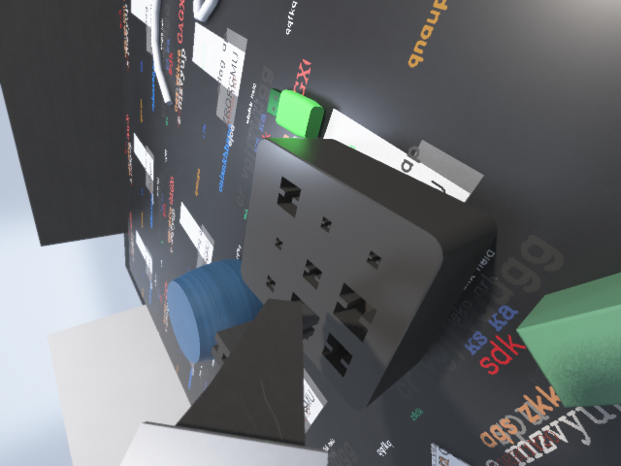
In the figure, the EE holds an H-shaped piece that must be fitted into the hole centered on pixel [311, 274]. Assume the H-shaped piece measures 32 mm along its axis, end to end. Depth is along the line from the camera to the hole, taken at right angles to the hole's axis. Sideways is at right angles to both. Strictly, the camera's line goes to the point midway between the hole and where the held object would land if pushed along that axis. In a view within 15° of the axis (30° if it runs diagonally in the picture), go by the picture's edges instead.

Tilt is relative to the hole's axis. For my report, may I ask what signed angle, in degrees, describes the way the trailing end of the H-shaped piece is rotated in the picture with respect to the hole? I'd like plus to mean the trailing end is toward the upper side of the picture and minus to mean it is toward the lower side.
+4°
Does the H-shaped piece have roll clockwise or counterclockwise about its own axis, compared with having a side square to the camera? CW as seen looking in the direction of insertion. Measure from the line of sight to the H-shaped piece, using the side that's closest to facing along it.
Counterclockwise
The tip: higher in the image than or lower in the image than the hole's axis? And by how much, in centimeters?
Lower, 1.4 cm
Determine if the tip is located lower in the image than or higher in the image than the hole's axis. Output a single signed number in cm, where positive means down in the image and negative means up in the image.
1.4
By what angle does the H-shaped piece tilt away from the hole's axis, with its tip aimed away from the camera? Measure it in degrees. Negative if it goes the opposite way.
6
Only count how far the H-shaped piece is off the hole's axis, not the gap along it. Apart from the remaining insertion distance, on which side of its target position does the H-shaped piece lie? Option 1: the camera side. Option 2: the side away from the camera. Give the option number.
1
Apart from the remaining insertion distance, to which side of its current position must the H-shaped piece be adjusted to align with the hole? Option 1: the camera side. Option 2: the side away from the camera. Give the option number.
2
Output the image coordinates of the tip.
(308, 319)
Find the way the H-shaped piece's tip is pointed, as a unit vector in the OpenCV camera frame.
[0.70, -0.07, 0.71]
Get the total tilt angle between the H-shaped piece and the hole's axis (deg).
8 degrees
